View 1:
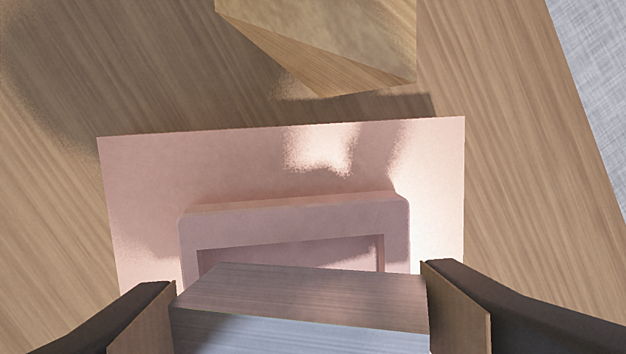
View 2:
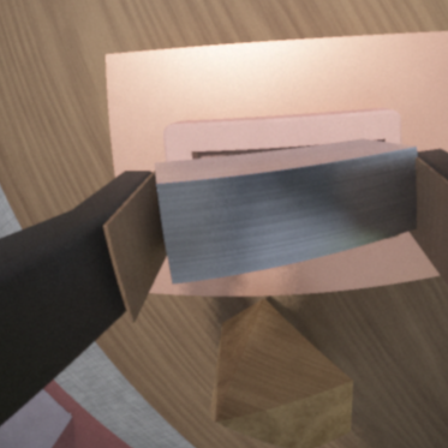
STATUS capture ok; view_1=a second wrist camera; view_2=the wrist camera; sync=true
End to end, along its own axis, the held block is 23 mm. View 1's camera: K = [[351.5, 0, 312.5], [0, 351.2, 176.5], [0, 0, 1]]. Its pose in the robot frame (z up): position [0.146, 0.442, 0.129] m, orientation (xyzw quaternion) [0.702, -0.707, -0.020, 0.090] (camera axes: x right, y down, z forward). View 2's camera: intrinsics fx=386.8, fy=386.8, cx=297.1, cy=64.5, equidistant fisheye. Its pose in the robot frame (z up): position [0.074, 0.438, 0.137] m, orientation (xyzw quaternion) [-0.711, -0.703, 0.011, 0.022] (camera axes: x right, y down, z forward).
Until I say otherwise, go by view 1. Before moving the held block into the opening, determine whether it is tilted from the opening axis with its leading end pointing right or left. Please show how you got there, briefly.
Leading end at (316,301)
20 mm back along its center line: (291,353)
If it were straight, that would be at (327,351)
The difference has a component of 35.7 px left
At about 4.93 px/mm, that's 35.7 / 4.93 = 7.2 mm
Its back end leans asin(7.2 / 20) = 21° that way, so its leading end points right
Answer: Right
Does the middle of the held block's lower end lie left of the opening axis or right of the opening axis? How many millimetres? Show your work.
Leading end at (316,301), opening at (294,274)
Gap along the axis ≈ 13.6 mm
Pushed straight in, it lands at (311,278)
Its miss has a component of 15.9 px right
Scale that way ≈ 3.39 px/mm
Offset = 15.9 / 3.39 = 4.7 mm
Answer: Right, 4.7 mm
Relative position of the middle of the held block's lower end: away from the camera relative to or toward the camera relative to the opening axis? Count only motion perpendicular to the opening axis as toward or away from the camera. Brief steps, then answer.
View 1: leading end at (316,301), opening at (294,274)
View 2: leading end at (269,189), opening at (290,182)
Let g be the gap along the axis, d the offset away from view 1's camera, and s the offset to the right in view 1
s ≈ 4.7 mm
In view 1 it looks 7.6 mm out along the axis: 0.41 g + 0.91 d - 0.05 s = 7.6
In view 2 it looks 2.0 mm out along the axis: 0.25 g - 0.95 d + 0.16 s = 2.0
Solving: g = 13.9 mm, d = 2.3 mm
Answer: Away
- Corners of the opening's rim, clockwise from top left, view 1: (196,250), (384,233), (385,296), (203,315)
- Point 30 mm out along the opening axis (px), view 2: (290,218)
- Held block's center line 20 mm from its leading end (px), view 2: (301,211)
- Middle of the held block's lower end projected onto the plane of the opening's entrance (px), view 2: (272,176)
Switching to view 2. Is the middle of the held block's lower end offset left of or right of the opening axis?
Left
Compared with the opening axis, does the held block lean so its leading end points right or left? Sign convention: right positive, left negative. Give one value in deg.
-21
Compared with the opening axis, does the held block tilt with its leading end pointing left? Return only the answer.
Yes
